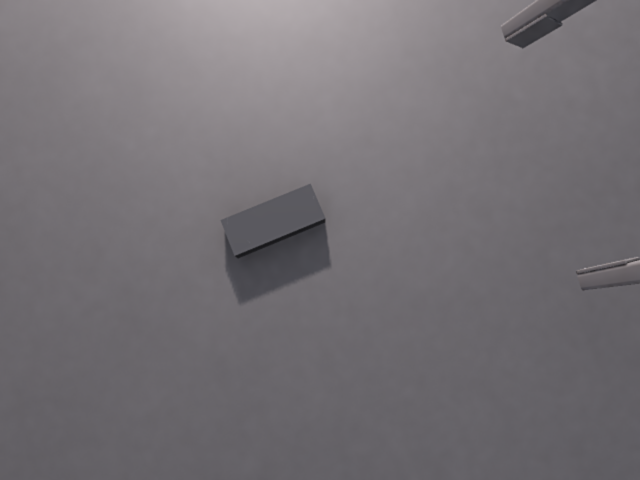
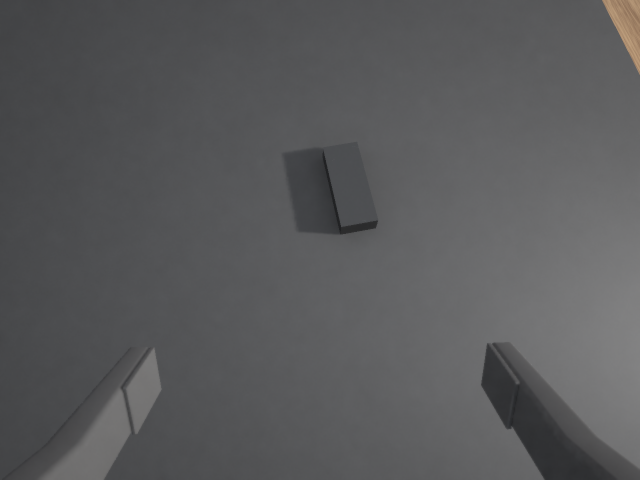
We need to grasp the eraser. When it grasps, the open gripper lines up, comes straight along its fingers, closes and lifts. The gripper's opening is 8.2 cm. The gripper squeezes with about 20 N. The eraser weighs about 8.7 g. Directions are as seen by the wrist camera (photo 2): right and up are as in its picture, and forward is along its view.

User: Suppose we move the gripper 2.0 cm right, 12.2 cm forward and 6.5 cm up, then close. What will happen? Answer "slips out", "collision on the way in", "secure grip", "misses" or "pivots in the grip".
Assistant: secure grip

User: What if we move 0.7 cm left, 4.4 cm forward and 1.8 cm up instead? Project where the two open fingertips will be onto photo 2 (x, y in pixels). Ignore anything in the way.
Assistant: (188, 279) and (414, 276)

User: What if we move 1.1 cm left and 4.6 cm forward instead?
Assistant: (178, 328) and (401, 325)

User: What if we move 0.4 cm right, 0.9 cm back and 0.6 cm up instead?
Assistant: (158, 355) and (517, 350)

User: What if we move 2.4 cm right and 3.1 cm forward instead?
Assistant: (268, 338) and (516, 334)
